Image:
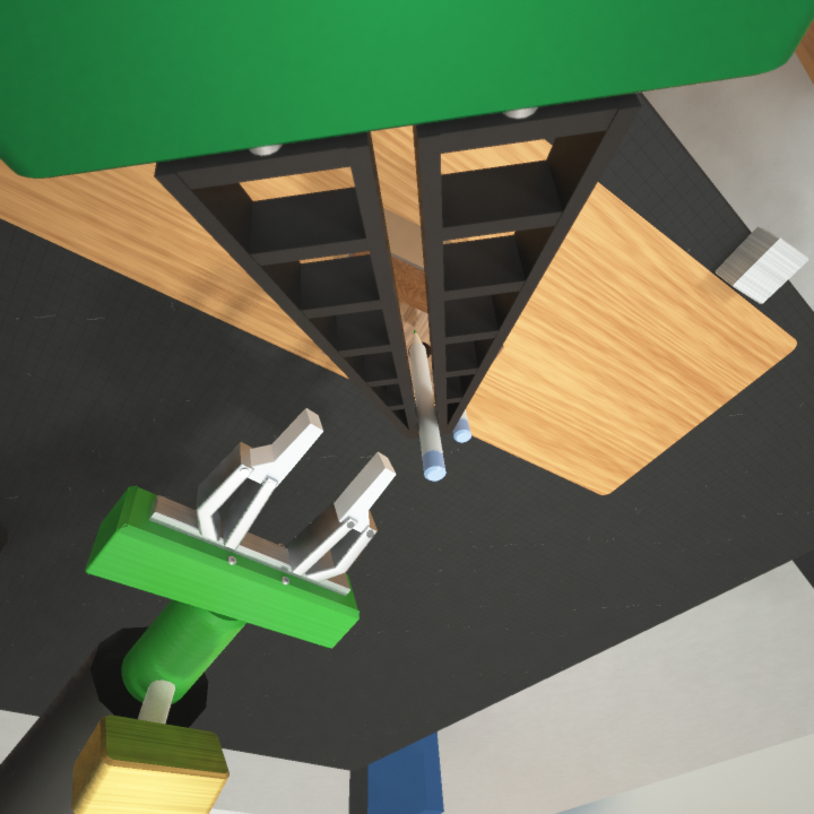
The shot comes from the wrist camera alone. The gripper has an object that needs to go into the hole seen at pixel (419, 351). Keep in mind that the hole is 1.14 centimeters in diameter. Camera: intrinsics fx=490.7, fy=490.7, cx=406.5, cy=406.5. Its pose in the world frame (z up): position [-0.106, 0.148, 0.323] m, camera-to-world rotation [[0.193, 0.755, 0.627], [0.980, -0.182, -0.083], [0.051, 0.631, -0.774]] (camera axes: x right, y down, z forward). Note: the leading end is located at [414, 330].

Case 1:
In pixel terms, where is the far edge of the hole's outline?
[420, 361]
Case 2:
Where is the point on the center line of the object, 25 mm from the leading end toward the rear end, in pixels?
[419, 361]
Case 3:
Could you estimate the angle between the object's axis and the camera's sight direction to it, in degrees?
32
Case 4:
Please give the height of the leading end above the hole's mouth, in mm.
2.4
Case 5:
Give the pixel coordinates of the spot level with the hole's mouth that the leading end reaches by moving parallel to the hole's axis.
[414, 327]
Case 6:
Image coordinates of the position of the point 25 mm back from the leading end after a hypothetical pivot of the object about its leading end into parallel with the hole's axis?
[418, 359]
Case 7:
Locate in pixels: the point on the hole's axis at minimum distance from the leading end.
[419, 354]
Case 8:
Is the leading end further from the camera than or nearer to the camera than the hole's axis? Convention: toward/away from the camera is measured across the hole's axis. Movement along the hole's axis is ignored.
nearer
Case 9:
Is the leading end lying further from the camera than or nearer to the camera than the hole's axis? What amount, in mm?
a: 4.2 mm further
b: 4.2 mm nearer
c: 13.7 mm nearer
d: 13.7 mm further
c
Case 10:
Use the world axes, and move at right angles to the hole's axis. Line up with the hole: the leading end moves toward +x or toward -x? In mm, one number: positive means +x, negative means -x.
13.7
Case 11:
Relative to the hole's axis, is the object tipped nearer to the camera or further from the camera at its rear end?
further
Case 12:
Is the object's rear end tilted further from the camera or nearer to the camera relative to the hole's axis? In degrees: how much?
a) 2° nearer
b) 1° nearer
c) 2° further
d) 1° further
c
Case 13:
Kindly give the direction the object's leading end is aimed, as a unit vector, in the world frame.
[-0.03, -0.01, -1.00]
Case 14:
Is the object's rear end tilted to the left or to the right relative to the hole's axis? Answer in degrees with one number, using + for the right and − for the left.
1
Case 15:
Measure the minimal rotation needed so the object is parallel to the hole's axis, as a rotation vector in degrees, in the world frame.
[0, -2, 0]
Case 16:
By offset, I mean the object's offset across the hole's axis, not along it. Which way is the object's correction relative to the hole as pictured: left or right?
Right
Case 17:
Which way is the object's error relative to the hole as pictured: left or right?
Left
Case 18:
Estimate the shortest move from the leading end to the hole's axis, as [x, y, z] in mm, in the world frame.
[13.7, 0.0, 0.0]
